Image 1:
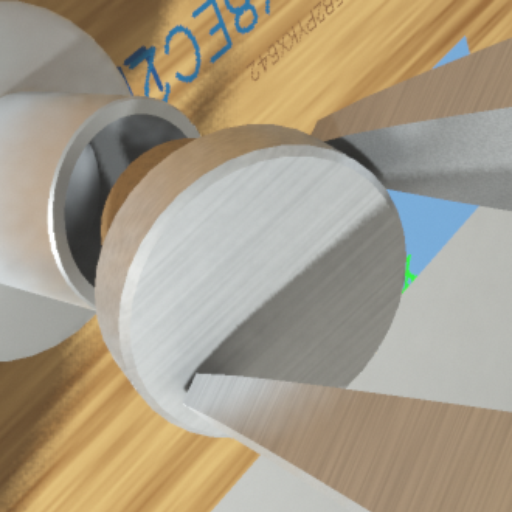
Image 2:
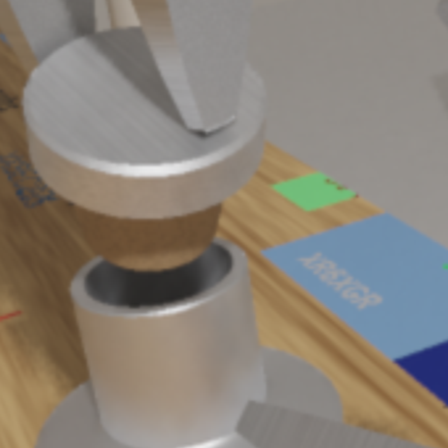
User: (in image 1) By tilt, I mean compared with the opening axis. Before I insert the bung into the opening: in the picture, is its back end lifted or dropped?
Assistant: Dropped

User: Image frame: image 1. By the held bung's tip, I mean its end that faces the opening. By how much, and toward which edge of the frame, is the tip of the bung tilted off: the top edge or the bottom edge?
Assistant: 16° toward the top edge

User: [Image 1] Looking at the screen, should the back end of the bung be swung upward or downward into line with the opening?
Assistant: upward

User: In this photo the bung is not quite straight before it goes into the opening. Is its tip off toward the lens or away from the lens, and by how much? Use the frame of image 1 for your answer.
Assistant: Away from the lens, 16°

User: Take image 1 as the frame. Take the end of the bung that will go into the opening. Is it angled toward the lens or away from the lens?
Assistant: Away from the lens

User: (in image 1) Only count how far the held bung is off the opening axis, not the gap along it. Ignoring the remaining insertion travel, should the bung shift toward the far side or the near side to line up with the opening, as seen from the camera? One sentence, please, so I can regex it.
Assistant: It should shift toward the far side.

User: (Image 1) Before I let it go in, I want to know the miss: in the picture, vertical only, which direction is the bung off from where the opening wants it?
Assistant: Down
